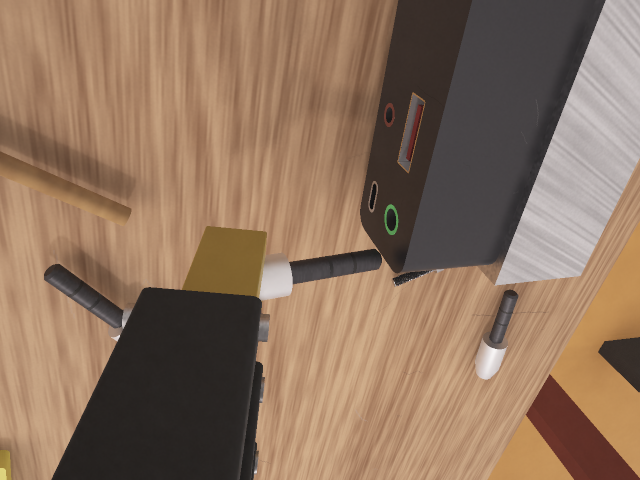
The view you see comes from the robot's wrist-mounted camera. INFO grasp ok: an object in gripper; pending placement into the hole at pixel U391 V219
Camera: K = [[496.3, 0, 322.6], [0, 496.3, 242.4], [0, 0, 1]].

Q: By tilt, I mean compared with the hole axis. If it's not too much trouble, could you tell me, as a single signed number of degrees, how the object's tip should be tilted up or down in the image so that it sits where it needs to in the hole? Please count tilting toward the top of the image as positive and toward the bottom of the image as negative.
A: -3.8°
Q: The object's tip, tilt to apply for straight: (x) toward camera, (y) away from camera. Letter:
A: x
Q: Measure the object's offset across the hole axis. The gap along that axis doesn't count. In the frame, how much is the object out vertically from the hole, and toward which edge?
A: 11.3 mm, toward the bottom edge
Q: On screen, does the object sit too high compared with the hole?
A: No
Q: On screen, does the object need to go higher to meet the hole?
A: Yes
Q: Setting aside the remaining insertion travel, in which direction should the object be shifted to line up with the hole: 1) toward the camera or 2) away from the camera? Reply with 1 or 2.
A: 1
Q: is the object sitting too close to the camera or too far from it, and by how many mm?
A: too far from the camera, 4.6 mm
